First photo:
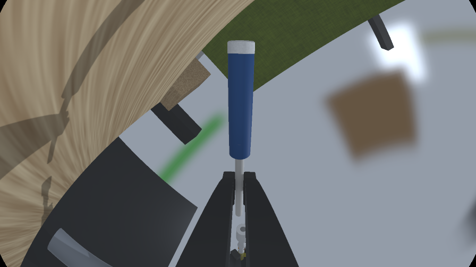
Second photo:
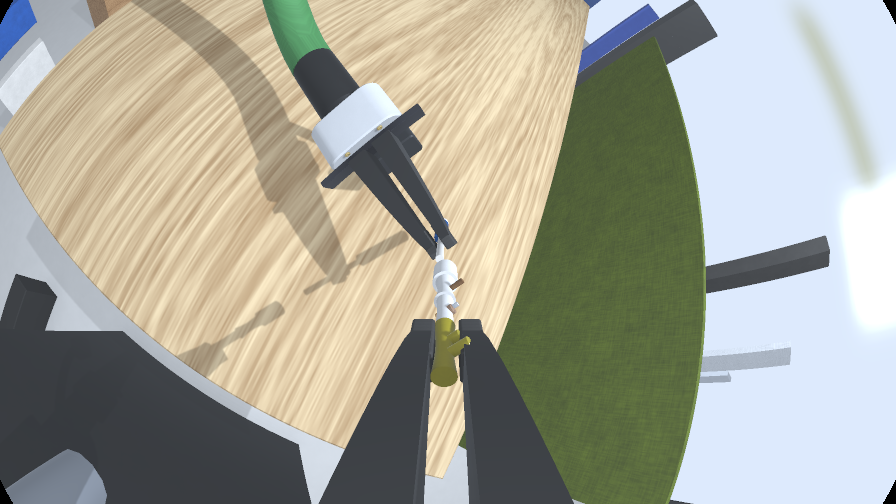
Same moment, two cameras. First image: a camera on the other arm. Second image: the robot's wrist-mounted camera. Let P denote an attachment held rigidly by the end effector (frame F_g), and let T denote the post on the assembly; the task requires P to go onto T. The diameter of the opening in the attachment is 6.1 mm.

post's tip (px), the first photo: (238, 213)
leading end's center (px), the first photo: (243, 229)
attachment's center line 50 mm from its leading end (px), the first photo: (241, 246)
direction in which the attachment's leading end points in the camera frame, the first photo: [0.01, -0.87, -0.48]
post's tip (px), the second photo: (439, 259)
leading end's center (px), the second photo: (445, 270)
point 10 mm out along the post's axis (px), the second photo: (439, 263)
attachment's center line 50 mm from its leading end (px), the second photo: (444, 309)
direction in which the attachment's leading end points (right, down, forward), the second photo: [0.00, -0.29, 0.96]
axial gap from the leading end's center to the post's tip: 29.4 mm
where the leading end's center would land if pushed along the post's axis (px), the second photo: (445, 255)
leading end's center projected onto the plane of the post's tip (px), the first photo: (244, 213)

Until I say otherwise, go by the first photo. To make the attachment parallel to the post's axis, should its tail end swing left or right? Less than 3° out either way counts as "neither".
neither

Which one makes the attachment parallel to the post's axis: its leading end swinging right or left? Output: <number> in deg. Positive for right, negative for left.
-0.4

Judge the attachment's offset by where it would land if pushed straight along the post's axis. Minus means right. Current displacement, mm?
-4.7 mm

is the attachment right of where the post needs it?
yes

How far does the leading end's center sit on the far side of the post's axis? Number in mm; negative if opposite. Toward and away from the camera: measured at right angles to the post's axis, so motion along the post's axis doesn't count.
0.7

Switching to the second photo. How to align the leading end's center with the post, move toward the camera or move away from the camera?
away
